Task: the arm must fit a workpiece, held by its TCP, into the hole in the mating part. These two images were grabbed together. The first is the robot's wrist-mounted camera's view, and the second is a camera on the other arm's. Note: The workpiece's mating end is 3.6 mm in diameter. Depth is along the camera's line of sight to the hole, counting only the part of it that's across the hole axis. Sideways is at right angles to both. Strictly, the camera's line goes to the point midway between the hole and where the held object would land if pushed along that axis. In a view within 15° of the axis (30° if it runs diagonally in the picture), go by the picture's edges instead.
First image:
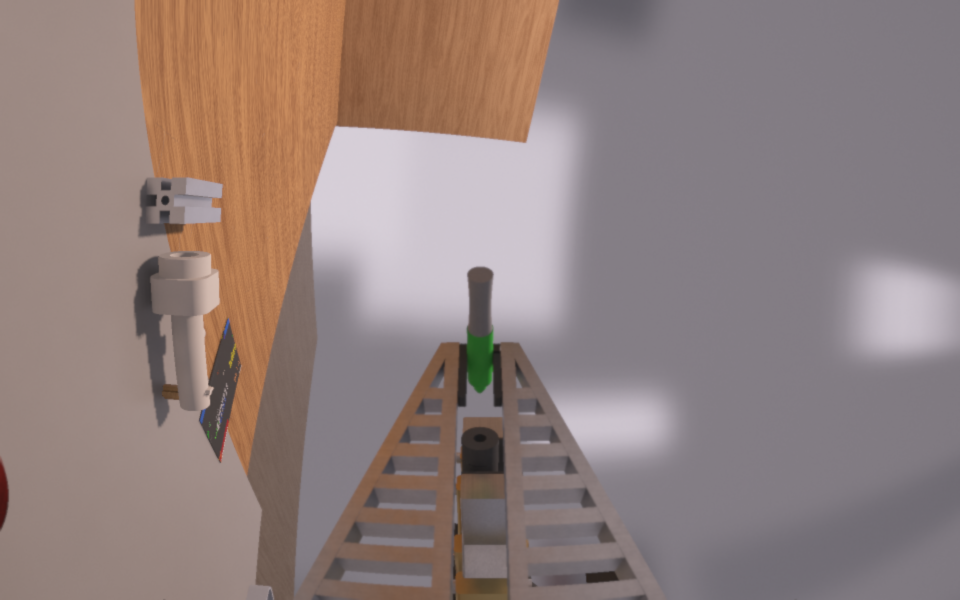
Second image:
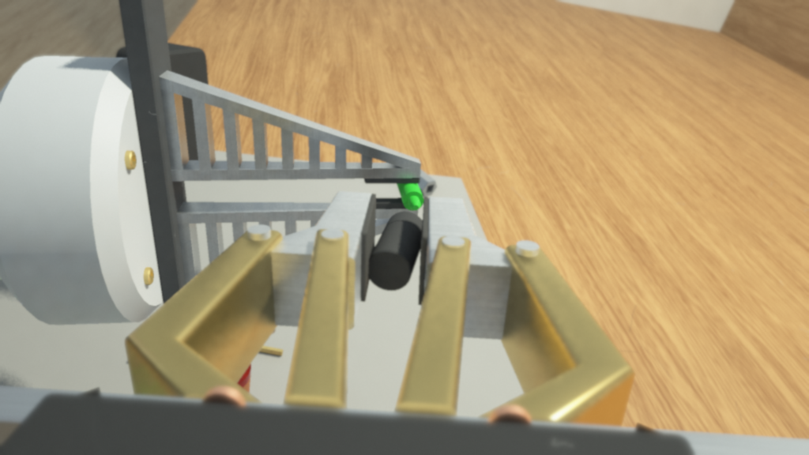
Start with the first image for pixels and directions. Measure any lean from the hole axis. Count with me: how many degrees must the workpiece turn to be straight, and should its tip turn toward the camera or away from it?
17.8 degrees, toward the camera.
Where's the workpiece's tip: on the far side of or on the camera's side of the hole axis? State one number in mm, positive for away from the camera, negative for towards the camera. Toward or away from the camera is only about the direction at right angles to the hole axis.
0
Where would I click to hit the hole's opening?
(480, 438)
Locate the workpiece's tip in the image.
(479, 391)
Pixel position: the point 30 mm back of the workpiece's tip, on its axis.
(480, 308)
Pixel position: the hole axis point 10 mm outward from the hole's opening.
(480, 410)
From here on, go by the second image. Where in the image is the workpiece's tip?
(416, 207)
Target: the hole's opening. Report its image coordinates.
(406, 229)
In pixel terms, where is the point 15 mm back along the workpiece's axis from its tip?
(409, 189)
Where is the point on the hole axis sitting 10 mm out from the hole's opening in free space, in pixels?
(412, 215)
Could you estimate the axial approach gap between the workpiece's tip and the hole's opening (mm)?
16 mm
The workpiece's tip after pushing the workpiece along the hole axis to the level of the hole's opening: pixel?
(406, 230)
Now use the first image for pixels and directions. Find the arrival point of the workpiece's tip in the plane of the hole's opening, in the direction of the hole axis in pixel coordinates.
(479, 438)
